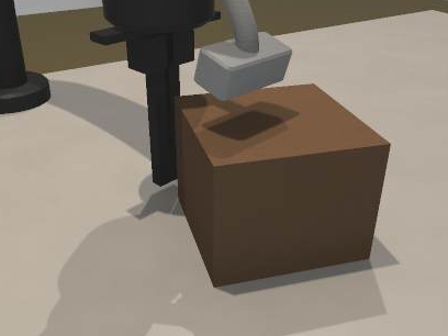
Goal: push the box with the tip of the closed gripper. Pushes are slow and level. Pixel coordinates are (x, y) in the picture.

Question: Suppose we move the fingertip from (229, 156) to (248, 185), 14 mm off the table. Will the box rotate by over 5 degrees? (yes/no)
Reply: no
